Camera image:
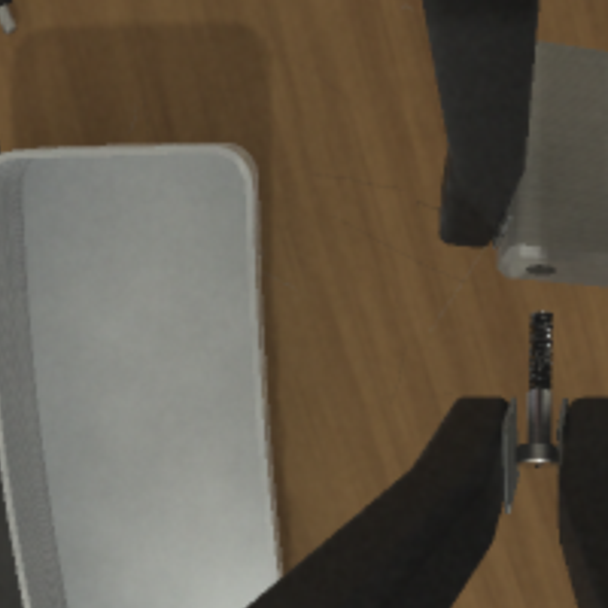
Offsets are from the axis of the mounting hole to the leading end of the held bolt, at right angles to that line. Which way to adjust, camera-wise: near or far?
Far.
